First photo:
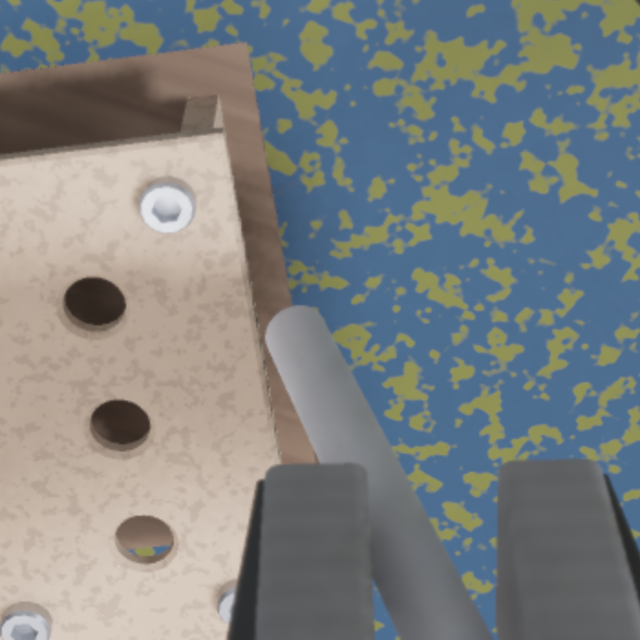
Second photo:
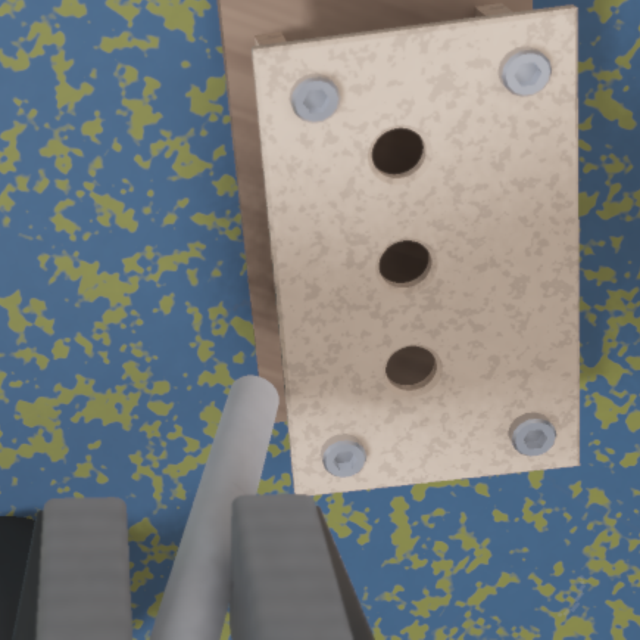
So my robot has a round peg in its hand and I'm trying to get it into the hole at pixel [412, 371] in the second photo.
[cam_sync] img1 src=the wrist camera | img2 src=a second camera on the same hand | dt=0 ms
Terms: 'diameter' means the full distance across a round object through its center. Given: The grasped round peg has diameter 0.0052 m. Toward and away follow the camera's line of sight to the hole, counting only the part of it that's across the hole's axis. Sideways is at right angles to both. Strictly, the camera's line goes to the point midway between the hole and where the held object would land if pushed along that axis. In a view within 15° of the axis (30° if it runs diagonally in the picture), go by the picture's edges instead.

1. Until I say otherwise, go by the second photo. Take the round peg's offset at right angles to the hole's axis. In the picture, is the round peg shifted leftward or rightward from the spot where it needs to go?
It's shifted leftward.
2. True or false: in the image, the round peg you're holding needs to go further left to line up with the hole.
False
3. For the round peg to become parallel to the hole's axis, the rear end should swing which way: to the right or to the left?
Right
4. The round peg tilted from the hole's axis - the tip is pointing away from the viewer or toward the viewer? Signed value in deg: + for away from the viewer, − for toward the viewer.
6
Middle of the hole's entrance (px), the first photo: (93, 307)
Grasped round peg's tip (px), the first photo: (294, 330)
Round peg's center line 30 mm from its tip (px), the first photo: (418, 583)
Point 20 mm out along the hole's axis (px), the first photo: (52, 458)
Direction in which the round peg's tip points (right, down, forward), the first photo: [-0.28, -0.30, 0.91]
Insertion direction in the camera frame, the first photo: [0.00, -0.31, 0.95]
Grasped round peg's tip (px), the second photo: (254, 395)
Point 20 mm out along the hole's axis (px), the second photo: (470, 492)
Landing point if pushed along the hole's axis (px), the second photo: (249, 374)
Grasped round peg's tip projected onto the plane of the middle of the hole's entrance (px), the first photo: (295, 303)
